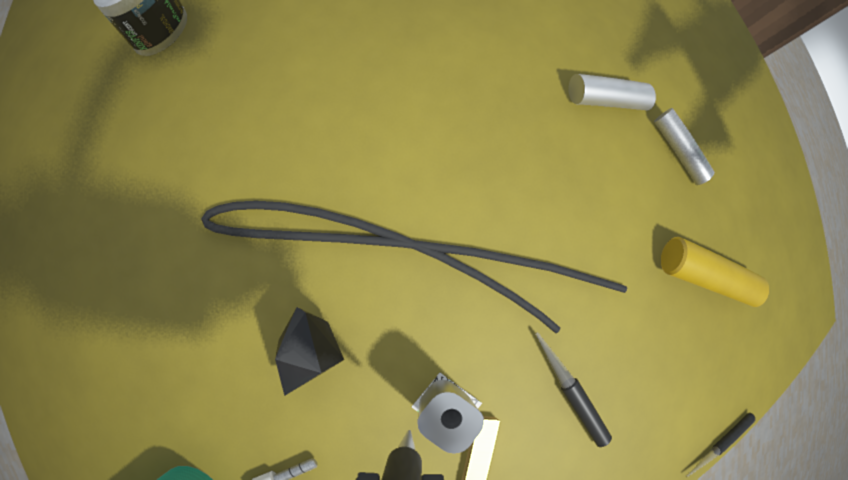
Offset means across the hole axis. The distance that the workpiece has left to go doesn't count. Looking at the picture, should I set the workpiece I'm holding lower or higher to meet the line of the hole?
higher
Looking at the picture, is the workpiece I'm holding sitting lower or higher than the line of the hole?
lower
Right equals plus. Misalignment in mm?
-20 mm
